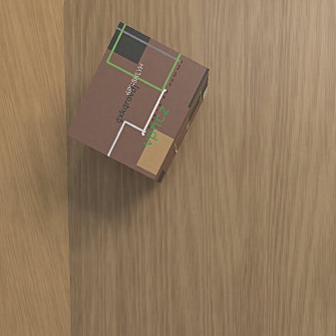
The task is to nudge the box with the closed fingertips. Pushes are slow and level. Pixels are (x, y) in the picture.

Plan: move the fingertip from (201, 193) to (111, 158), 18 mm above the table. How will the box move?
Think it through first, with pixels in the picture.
In the picture, it goes mostly left.
The center of mass is at (142, 111). Projected to the push's height, it's at (144, 115).
The push's line passes below the center of mass.
Pushing left, below the center of mass, turns it clockwise.
Answer: It slides, and turns clockwise by about 40° (seen from above).
